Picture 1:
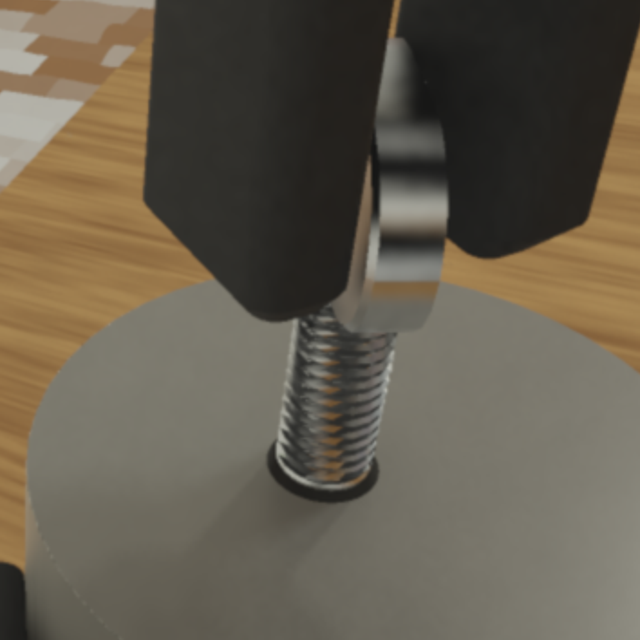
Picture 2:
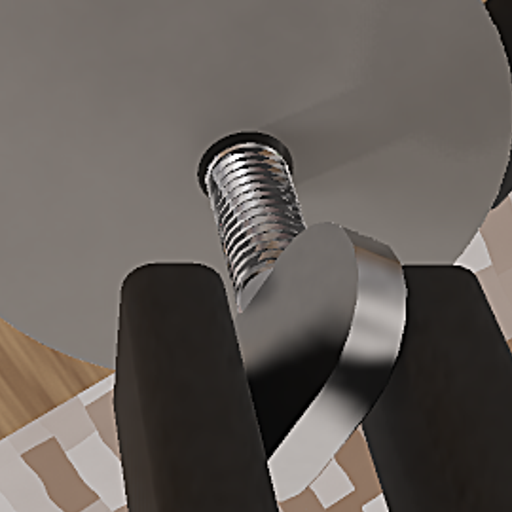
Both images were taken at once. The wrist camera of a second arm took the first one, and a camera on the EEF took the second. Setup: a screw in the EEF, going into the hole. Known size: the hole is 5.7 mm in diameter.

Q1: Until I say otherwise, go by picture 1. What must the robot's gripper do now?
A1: It's lined up and straight, so guide it straight in.
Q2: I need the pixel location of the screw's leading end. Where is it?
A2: x=323, y=460
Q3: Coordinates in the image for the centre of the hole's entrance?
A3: x=322, y=464
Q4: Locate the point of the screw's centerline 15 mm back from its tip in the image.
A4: x=364, y=215
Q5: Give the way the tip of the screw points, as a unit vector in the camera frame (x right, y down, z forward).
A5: [0.00, 0.79, 0.62]
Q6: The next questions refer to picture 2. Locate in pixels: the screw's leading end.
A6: x=246, y=174
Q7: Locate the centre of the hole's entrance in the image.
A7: x=245, y=171
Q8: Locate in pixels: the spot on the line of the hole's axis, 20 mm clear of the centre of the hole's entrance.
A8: x=311, y=401
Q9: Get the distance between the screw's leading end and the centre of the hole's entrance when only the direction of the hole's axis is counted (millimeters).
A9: 0.3
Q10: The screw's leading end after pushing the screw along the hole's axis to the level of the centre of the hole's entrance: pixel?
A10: x=245, y=171
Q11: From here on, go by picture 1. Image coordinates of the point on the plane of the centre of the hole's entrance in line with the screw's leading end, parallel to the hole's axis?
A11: x=322, y=464
